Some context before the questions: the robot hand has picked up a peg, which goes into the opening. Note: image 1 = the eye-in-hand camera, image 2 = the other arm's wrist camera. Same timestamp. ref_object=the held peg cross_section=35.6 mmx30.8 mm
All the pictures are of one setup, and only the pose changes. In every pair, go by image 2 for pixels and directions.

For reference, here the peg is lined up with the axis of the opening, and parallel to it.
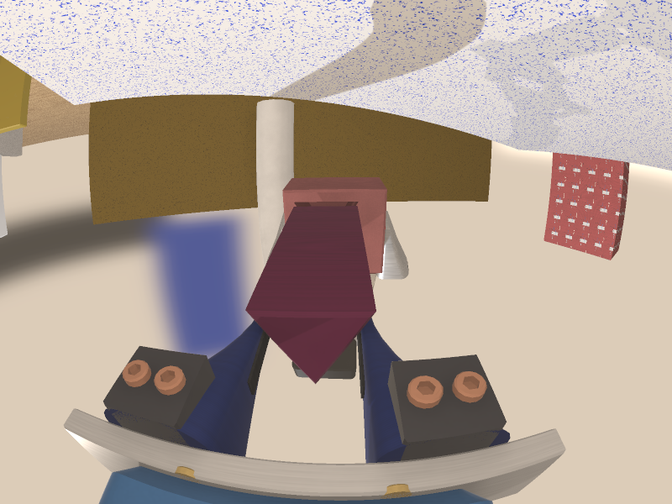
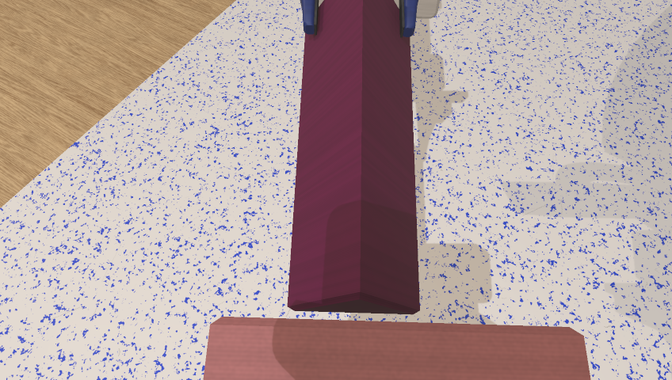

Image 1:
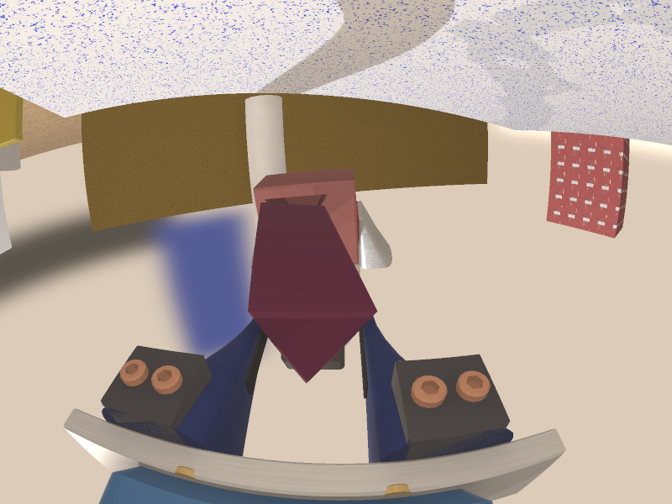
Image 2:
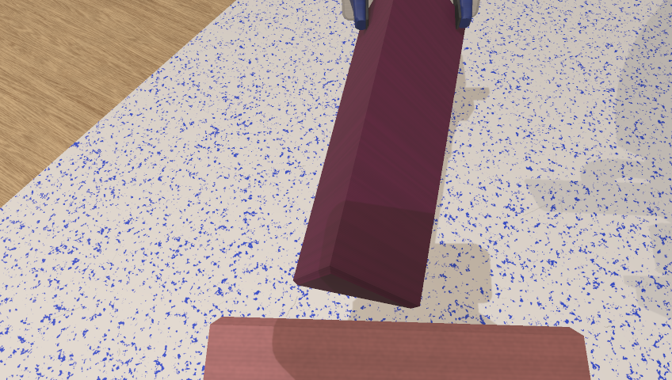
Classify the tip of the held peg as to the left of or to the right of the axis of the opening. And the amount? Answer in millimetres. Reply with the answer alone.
Left, 2.4 mm
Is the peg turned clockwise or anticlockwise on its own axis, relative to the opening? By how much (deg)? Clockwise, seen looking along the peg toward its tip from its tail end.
Clockwise, 12°
